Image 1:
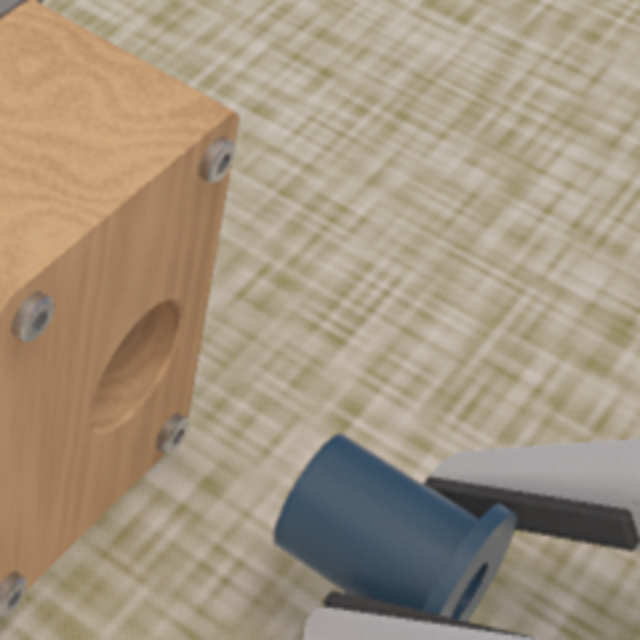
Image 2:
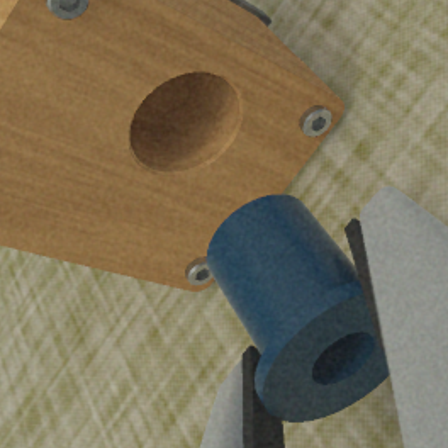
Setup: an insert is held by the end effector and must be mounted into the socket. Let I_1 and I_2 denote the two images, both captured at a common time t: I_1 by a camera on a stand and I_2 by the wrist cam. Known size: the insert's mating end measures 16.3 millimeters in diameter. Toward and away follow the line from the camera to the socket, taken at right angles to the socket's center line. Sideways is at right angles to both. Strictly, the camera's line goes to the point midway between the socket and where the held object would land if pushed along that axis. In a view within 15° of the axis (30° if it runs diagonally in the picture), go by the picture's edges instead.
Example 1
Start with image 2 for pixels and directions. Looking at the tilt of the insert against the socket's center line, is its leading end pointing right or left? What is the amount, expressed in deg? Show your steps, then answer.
Leading end at (259, 240)
20 mm back along its center line: (333, 344)
If it were straight, that would be at (333, 345)
The difference has a component of 0.8 px right
At about 8.15 px/mm, that's 0.8 / 8.15 = 0.1 mm
Its rear end leans asin(0.1 / 20) = 0° that way
Answer: 0 deg
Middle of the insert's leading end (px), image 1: (310, 489)
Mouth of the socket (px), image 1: (138, 366)
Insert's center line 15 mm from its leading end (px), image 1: (415, 558)
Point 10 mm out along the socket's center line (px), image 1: (199, 406)
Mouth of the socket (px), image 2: (187, 125)
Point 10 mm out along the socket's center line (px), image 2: (212, 160)
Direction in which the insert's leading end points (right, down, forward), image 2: [-0.44, -0.54, 0.72]
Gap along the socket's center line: 27.9 mm
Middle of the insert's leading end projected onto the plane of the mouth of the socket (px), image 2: (182, 131)
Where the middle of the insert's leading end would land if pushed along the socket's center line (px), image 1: (132, 371)
